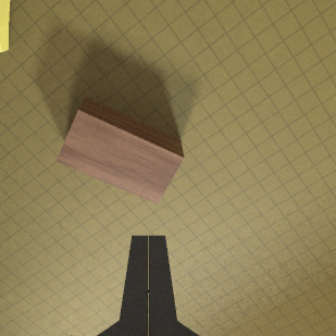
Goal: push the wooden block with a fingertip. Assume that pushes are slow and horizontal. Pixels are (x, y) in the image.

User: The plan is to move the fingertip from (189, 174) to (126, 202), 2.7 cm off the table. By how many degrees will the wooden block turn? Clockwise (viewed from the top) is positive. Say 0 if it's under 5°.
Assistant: 32
